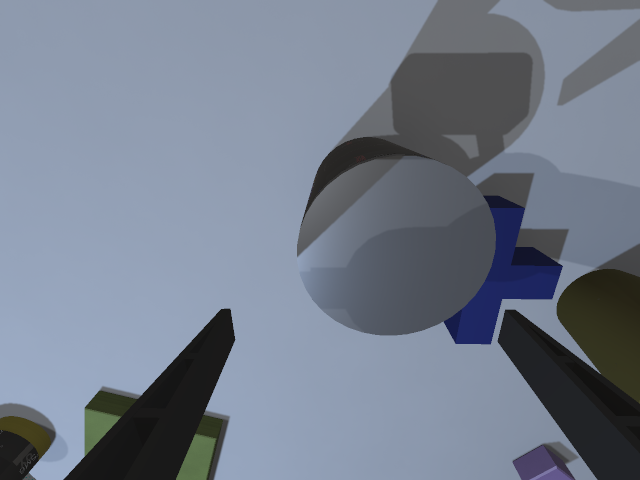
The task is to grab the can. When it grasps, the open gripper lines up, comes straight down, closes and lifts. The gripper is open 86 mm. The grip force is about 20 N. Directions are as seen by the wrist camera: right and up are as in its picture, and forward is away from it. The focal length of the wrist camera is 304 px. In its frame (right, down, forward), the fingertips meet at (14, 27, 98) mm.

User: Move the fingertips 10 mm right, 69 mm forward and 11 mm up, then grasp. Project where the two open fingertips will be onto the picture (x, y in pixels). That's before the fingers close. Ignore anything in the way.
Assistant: (285, 270) and (443, 270)

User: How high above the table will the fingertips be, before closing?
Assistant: 66 mm

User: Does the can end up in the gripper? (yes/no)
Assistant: no

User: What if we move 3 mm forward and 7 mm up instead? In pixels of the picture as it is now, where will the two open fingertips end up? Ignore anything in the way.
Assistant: (235, 300) and (495, 300)

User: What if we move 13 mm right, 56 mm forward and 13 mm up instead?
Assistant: (289, 268) and (460, 268)

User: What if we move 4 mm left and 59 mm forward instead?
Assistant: (258, 293) and (425, 293)

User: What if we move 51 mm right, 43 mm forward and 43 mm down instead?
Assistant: (367, 389) and (555, 391)

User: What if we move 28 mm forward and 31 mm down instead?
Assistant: (251, 380) and (460, 382)
